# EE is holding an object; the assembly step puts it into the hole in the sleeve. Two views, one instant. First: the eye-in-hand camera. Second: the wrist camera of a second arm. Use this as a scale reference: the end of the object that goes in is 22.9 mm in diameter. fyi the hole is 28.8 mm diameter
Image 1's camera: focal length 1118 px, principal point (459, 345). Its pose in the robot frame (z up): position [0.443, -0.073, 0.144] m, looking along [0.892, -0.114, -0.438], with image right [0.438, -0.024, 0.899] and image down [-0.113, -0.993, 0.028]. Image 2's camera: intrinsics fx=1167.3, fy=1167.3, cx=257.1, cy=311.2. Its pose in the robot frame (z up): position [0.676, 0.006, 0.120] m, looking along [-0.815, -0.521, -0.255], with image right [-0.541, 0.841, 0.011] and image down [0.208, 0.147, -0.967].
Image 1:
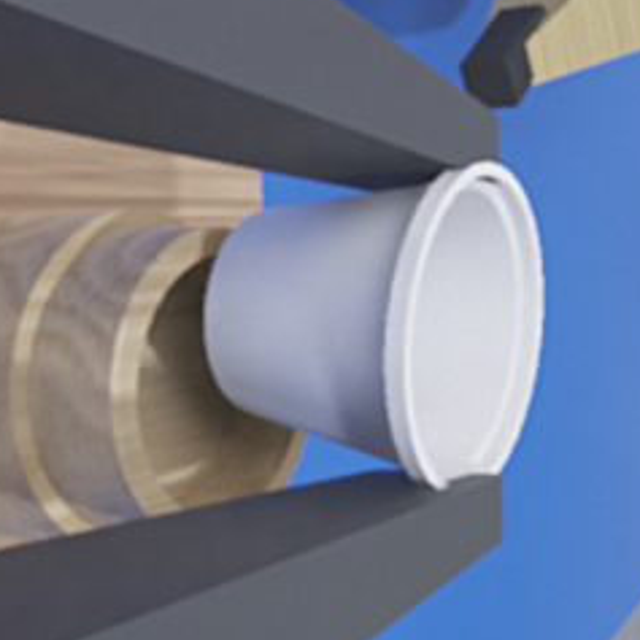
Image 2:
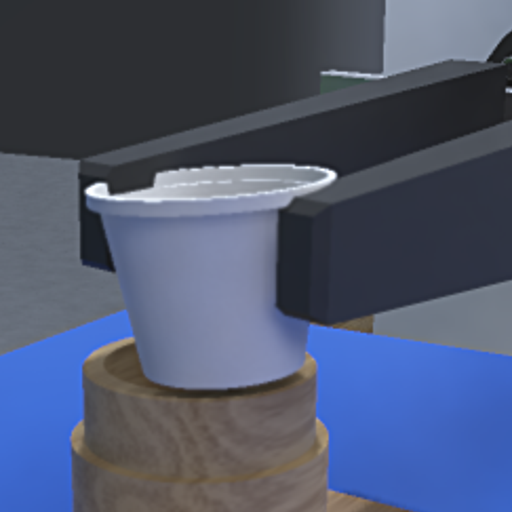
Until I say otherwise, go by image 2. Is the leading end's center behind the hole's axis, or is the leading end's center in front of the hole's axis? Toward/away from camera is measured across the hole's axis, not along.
in front

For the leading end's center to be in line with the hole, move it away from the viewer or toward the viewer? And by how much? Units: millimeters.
9 mm away

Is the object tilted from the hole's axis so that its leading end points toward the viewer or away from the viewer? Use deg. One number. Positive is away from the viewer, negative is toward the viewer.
-1

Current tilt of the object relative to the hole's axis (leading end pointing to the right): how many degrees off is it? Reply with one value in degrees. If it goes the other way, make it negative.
4

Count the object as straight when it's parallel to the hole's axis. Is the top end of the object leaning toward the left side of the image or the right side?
Left side

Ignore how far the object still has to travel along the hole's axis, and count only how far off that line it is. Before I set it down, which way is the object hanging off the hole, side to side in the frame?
Right

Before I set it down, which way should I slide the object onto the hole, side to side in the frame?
Left

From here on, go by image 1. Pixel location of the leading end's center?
(268, 310)

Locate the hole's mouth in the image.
(228, 385)

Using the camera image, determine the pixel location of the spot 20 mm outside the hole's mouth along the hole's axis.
(387, 394)

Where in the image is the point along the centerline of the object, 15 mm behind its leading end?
(386, 322)

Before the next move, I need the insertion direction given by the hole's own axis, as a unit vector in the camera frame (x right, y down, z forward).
[-0.90, -0.03, 0.44]

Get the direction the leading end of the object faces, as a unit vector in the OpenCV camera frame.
[-0.91, -0.10, 0.41]

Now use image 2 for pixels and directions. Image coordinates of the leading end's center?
(224, 364)

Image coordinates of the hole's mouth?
(200, 361)

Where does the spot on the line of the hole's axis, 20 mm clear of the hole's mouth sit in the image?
(200, 229)

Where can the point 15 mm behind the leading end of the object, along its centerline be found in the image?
(216, 260)

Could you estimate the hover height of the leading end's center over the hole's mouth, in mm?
2

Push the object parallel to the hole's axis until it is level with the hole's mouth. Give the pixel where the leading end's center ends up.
(224, 379)

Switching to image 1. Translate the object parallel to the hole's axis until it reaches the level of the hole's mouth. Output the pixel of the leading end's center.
(252, 310)
